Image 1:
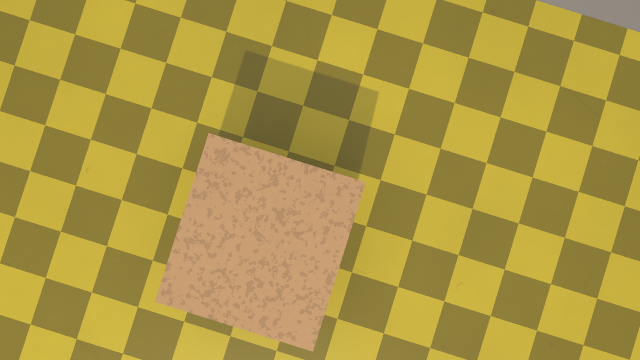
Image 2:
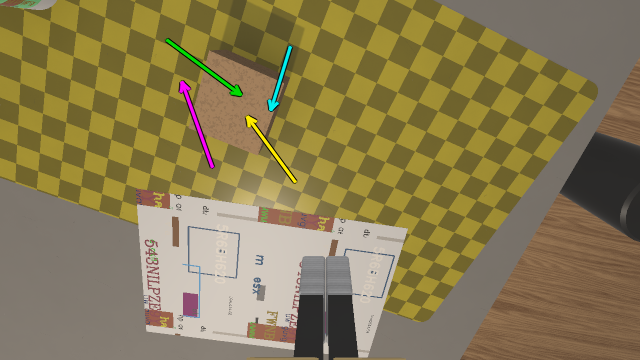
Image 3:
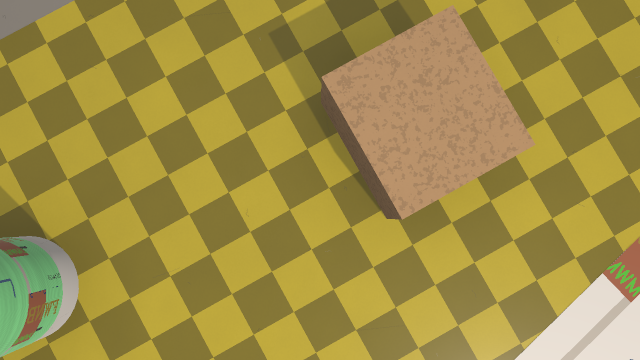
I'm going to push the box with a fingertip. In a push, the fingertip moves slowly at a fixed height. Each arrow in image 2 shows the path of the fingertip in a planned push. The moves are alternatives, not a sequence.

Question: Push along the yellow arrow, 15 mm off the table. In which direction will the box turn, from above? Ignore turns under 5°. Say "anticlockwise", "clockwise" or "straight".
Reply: clockwise

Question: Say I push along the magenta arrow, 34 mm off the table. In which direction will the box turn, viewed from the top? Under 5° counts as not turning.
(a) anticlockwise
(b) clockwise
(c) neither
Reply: b
